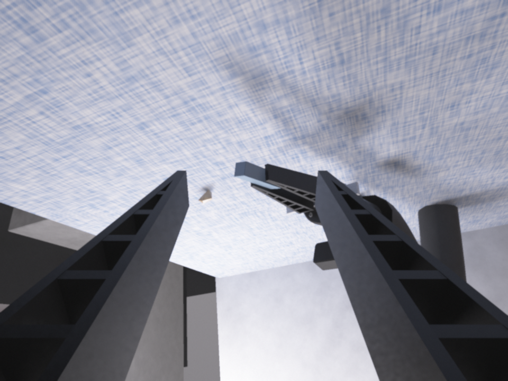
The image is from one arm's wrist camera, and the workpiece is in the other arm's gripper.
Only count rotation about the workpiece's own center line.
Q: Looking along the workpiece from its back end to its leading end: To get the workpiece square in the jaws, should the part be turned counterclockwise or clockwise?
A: Clockwise
